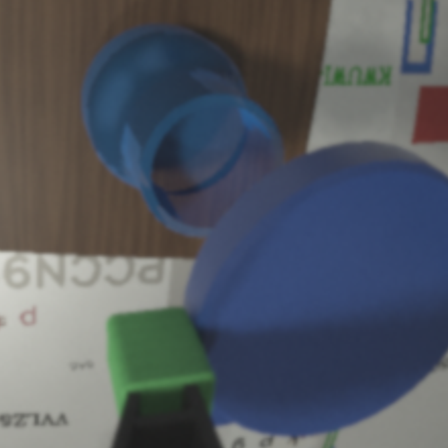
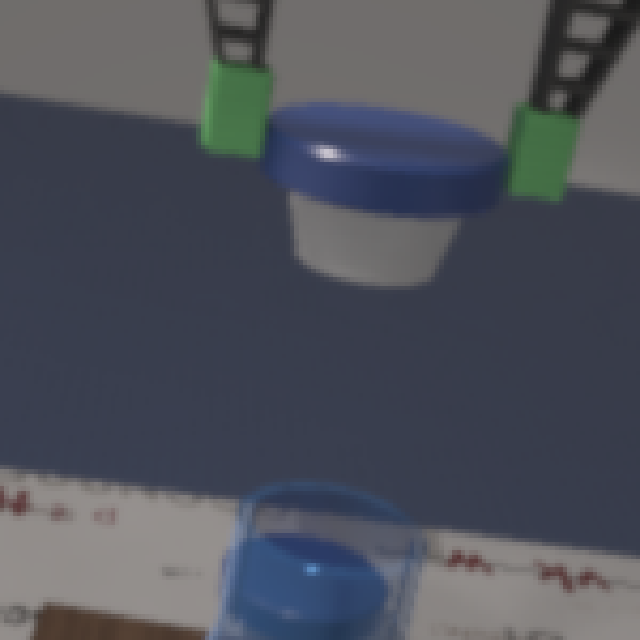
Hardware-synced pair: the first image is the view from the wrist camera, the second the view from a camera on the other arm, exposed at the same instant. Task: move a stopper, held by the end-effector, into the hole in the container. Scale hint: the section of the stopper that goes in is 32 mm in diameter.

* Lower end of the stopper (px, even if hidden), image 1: [292, 238]
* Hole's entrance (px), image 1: [214, 168]
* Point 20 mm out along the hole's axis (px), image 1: [242, 202]
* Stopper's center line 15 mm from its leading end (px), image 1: [329, 285]
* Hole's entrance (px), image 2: [332, 526]
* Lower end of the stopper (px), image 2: [365, 261]
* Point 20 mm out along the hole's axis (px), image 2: [352, 434]
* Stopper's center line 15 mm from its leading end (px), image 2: [378, 183]
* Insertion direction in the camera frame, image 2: [-0.16, 0.90, 0.40]
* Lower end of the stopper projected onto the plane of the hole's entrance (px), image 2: [315, 506]
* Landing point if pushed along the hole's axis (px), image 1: [205, 138]

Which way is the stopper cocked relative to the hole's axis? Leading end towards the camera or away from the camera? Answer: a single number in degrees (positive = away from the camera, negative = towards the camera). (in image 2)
1

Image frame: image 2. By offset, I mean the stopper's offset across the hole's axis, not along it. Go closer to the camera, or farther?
Closer.

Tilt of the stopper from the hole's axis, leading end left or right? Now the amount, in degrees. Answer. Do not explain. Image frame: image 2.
2° right

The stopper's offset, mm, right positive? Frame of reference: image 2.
-4.1 mm

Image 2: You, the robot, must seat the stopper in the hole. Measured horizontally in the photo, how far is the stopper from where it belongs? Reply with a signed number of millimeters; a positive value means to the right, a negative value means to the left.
-4.1 mm
